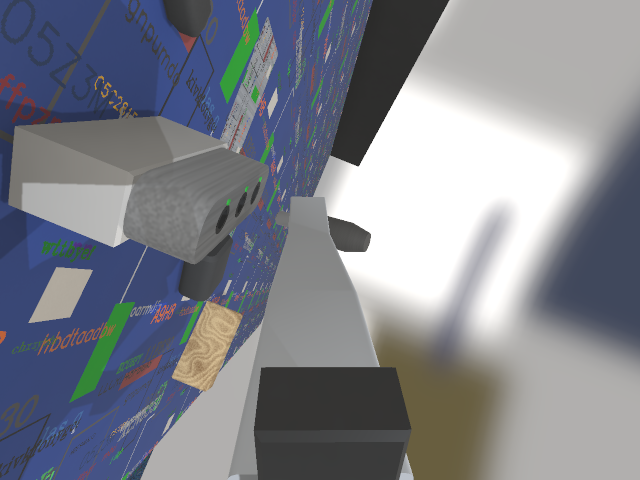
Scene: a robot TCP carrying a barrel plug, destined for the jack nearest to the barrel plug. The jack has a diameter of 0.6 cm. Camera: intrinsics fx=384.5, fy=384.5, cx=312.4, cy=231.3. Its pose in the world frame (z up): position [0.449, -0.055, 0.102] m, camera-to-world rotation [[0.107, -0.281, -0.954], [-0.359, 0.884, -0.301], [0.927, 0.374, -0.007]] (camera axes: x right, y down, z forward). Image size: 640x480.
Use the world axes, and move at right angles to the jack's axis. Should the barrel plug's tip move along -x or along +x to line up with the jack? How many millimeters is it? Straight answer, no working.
4.0 mm +x
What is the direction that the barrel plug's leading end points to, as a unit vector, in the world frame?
[-0.40, -0.03, -0.91]
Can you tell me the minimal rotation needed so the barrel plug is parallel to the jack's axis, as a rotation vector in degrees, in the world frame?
[2, -24, 0]
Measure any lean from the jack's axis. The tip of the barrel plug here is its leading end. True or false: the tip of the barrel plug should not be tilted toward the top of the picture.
False
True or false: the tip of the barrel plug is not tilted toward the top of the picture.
True
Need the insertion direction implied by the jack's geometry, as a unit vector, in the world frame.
[0.00, 0.00, -1.00]
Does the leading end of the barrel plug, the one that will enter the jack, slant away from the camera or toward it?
away
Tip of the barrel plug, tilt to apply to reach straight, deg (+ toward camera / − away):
23°
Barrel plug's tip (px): (277, 217)
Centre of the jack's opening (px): (255, 193)
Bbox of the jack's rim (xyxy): [252, 185, 258, 200]
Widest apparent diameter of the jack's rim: 16 px
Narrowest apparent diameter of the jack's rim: 3 px
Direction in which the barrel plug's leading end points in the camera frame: [-0.88, -0.26, 0.40]
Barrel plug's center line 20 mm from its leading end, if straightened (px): (325, 236)
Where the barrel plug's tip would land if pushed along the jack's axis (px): (251, 206)
